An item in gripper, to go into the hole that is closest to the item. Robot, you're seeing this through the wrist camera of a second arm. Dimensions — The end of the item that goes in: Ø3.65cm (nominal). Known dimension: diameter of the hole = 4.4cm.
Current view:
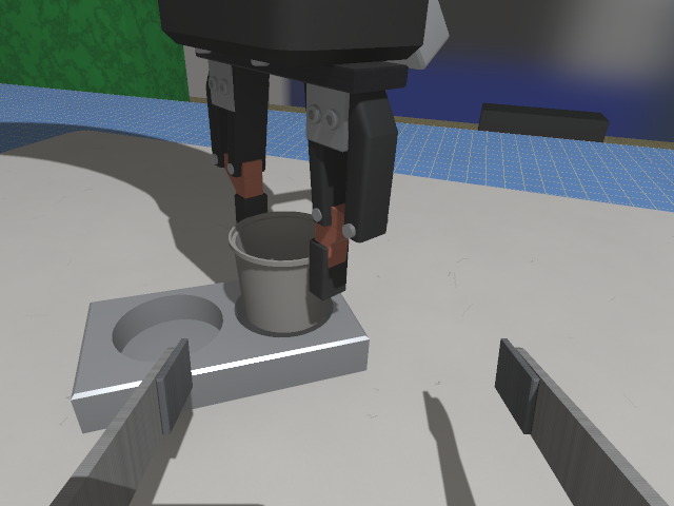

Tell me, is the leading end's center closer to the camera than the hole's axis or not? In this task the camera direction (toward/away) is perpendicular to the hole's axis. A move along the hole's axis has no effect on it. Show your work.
Leading end at (285, 305), hole at (284, 305)
Gap along the axis ≈ 2.2 mm
Pushed straight in, it lands at (285, 309)
Its miss has a component of 4.6 px closer to the camera
Scale that way ≈ 1.35 px/mm
Offset = 4.6 / 1.35 = 3.4 mm
Final answer: Yes
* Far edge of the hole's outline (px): (283, 278)
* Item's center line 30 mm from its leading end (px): (284, 245)
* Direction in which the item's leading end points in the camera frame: [-0.03, 0.86, 0.50]
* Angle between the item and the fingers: 1°
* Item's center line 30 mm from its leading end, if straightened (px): (284, 245)
